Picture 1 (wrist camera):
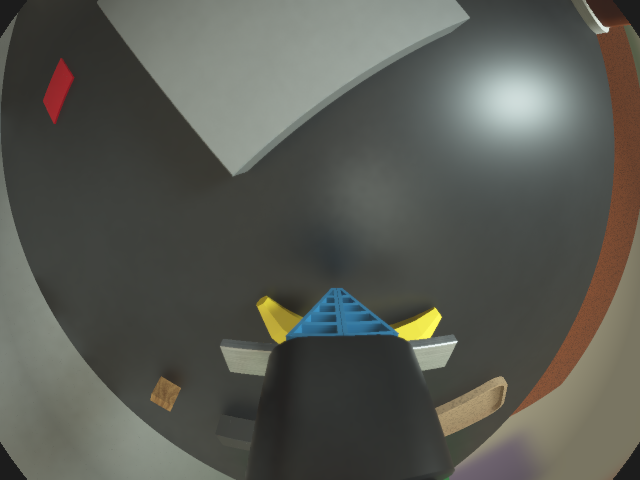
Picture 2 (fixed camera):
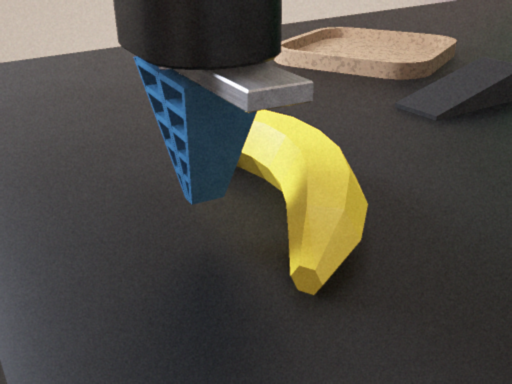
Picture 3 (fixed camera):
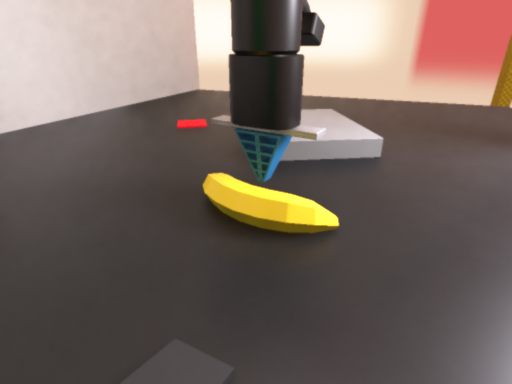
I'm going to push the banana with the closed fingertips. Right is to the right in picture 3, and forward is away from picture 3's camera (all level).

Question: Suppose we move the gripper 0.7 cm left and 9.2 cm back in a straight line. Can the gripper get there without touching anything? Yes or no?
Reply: No
